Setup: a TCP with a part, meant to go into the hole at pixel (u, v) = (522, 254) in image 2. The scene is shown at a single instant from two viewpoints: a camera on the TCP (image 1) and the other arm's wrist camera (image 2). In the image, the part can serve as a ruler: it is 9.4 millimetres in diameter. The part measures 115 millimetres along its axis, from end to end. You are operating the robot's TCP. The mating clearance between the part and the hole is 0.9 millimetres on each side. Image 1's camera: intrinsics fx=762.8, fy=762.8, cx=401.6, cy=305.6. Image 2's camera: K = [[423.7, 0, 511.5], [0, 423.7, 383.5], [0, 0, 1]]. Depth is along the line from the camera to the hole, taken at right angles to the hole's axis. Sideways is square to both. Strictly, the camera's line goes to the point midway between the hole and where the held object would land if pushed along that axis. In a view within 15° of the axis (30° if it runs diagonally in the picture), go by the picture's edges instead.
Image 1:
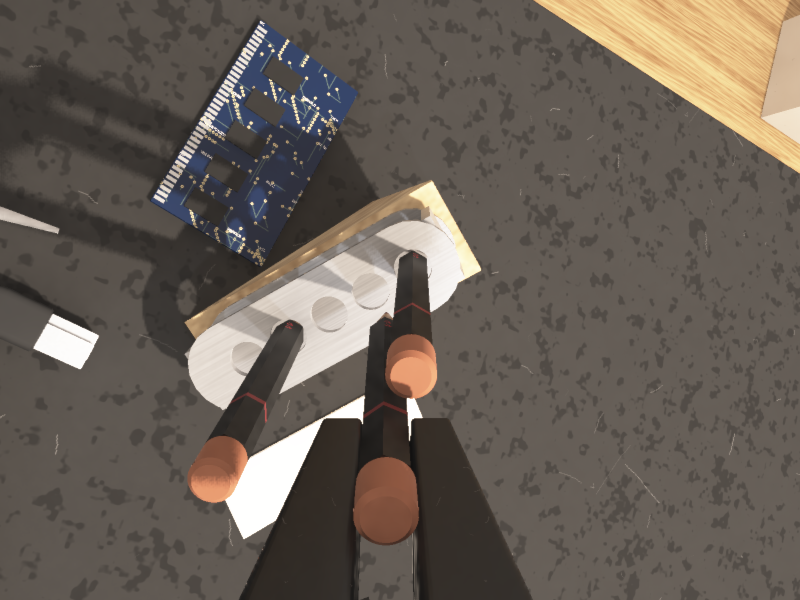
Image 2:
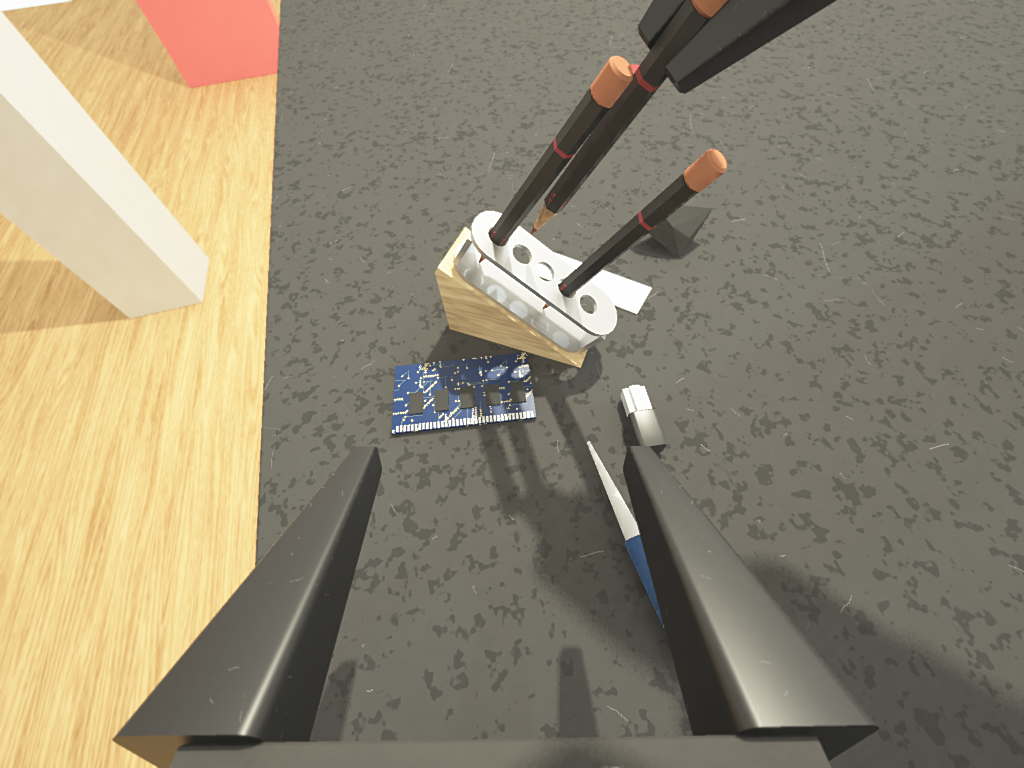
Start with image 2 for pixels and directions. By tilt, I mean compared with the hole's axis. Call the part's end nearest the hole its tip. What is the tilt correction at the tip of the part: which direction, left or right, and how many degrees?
Left, 2°

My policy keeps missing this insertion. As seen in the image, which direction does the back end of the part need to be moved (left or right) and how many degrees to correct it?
Right, 2 degrees

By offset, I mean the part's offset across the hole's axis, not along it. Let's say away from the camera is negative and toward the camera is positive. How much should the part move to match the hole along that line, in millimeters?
+5.9 mm

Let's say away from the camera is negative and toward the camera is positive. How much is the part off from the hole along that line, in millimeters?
-5.9 mm
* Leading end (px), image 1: (386, 313)
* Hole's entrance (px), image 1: (370, 291)
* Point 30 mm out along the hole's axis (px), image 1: (364, 319)
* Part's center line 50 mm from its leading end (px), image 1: (386, 370)
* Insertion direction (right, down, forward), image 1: [0.02, -0.26, 0.96]
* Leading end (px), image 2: (531, 233)
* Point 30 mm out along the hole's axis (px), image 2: (554, 216)
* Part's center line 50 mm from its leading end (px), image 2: (590, 154)
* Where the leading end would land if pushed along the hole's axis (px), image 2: (523, 243)
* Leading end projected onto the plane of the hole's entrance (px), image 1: (387, 306)
